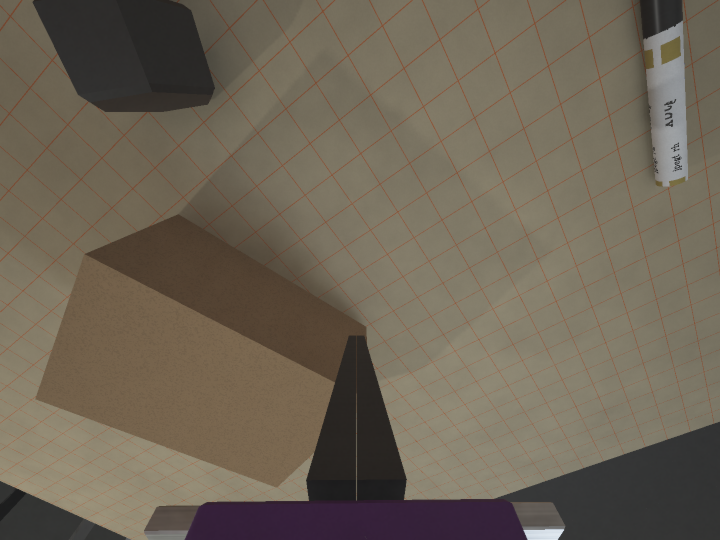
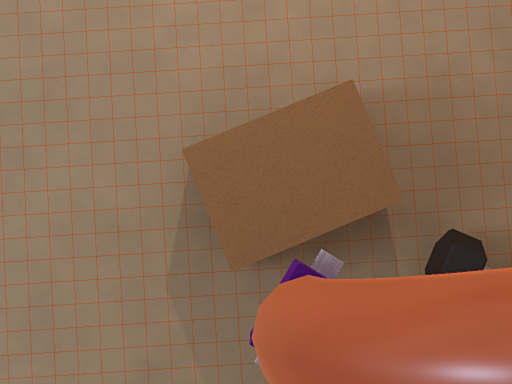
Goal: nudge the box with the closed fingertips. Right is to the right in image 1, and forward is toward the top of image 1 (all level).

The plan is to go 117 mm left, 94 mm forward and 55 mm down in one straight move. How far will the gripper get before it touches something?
All the way
